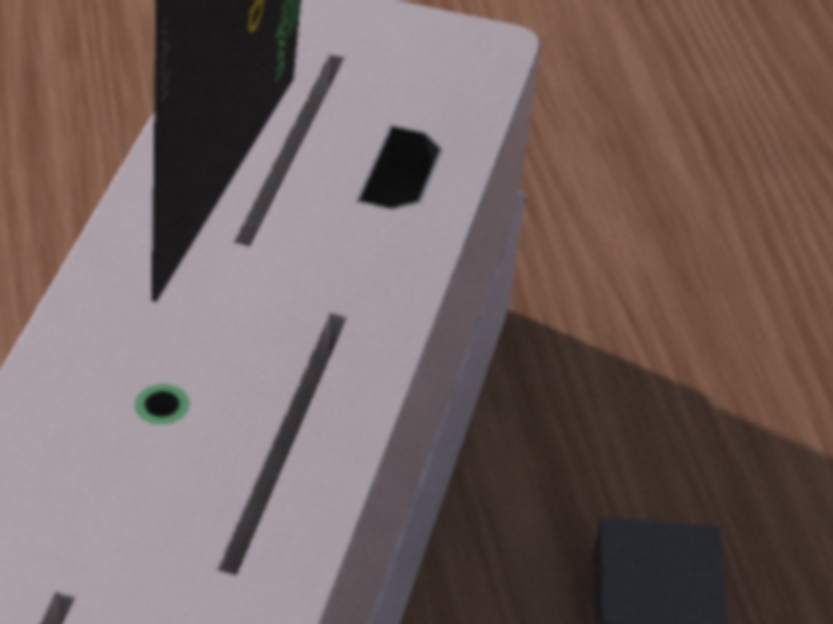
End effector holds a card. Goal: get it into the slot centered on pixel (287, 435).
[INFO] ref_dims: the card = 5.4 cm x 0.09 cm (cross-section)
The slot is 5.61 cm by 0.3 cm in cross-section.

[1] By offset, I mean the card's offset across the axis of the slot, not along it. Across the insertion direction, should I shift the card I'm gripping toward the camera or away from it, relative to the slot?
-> I should shift it toward the camera.

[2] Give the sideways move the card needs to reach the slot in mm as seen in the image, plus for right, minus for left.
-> +9 mm

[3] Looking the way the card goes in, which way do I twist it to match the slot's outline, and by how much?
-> Counterclockwise, 2.8°

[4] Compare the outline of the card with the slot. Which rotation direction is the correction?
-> Counterclockwise

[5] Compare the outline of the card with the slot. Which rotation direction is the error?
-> Clockwise

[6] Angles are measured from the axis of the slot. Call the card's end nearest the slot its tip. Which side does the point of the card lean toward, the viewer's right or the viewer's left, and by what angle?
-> The viewer's left, 3.7°

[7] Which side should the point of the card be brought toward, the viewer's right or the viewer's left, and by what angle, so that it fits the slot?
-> The viewer's right, 3.7°
